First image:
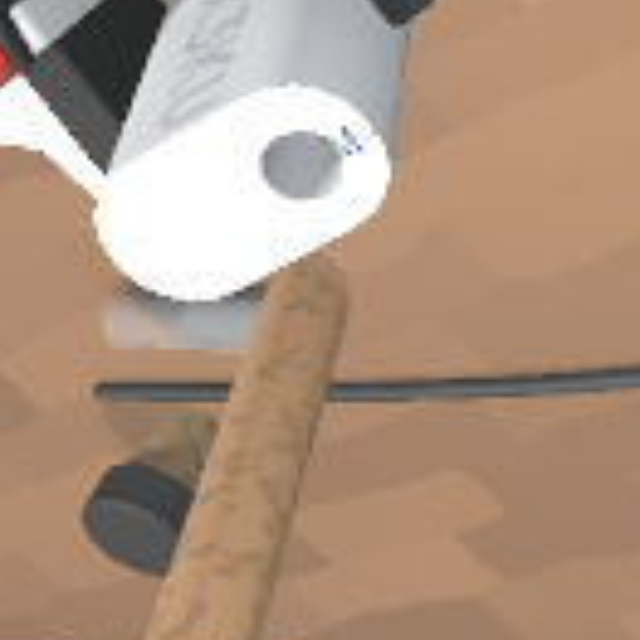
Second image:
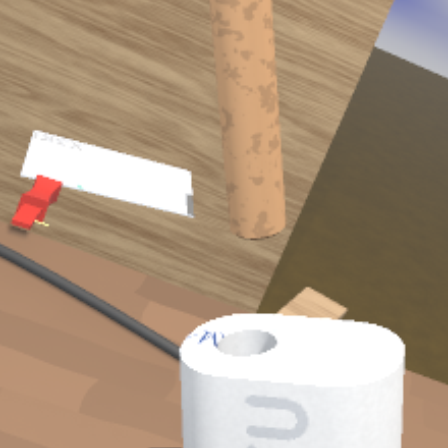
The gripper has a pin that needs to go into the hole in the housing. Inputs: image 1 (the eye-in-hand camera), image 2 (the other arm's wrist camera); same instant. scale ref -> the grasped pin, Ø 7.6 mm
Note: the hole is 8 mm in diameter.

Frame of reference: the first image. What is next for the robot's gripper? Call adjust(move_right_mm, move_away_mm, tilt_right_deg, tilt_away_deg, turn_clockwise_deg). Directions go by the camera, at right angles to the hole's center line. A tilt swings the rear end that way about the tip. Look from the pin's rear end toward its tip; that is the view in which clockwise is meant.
adjust(-2.9, -3.3, 3, 5, 0)
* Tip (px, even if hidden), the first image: (308, 297)
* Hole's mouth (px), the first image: (302, 169)
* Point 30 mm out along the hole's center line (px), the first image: (257, 375)
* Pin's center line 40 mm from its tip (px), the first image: (217, 593)
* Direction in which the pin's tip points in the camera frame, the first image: [0.06, -0.33, 0.94]
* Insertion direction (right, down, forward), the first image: [0.02, -0.43, 0.90]
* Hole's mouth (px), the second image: (247, 339)
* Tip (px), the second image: (258, 228)
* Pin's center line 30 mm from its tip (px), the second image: (241, 16)
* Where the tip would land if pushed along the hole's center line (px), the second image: (259, 325)
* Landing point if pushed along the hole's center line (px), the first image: (327, 203)

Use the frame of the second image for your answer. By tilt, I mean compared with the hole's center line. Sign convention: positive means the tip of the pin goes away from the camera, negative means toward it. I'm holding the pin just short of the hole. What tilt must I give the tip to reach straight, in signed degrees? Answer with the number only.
-5.5

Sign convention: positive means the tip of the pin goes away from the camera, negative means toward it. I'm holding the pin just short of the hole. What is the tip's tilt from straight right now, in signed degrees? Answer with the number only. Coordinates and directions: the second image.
5.5
